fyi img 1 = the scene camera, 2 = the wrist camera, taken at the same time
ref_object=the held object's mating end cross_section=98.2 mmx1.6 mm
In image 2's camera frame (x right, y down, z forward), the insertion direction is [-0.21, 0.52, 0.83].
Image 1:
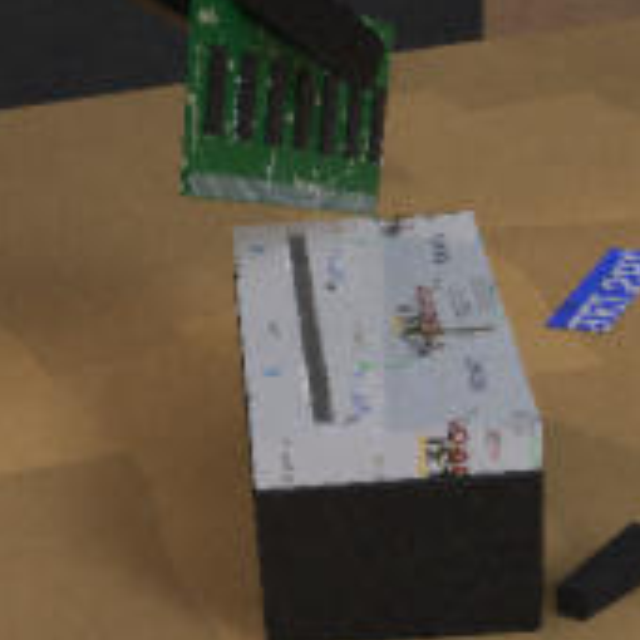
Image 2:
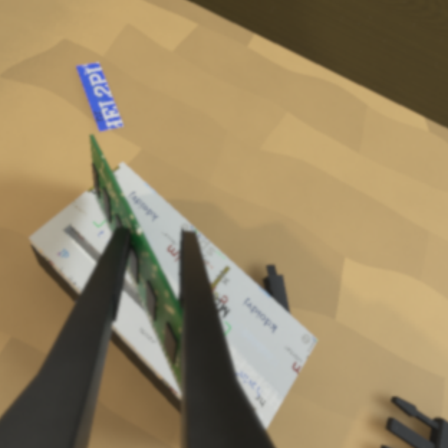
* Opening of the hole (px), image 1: (308, 320)
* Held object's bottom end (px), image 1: (287, 206)
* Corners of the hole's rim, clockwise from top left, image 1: (287, 235), (304, 234), (333, 420), (313, 421)
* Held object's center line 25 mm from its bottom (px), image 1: (299, 60)
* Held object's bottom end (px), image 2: (139, 293)
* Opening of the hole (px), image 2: (153, 313)
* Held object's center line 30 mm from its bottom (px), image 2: (139, 240)
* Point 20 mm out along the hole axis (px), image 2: (160, 303)
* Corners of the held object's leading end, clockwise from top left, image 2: (97, 203), (101, 202), (204, 432), (199, 435)
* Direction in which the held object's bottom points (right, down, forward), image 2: [-0.09, 0.77, 0.63]
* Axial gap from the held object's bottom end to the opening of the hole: 19 mm
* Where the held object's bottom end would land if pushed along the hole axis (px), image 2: (135, 304)
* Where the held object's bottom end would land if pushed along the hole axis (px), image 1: (294, 306)

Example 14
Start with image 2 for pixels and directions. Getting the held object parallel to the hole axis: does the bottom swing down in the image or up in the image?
Up

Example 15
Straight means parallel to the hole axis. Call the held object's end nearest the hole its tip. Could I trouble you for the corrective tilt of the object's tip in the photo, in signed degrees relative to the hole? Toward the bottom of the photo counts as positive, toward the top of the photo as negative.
-18°

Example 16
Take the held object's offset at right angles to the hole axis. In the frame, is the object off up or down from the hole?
up

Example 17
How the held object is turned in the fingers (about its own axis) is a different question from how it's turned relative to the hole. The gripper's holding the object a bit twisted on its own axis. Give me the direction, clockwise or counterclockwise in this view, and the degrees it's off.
Counterclockwise, 27°

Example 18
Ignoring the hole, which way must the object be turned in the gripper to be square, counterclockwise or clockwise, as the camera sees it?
It must be turned clockwise in the gripper.

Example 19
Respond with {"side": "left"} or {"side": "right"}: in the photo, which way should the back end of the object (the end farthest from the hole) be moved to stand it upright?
{"side": "right"}

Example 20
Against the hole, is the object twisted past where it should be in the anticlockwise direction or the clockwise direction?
clockwise

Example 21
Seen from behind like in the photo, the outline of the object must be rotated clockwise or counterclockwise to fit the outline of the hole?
counterclockwise
